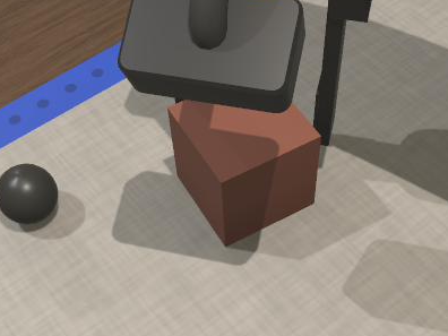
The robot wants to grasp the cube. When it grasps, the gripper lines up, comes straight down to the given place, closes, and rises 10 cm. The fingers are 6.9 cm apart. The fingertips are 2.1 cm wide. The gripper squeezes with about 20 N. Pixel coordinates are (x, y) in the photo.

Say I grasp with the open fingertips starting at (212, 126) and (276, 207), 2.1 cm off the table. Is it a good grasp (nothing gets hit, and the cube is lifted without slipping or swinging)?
Yes.
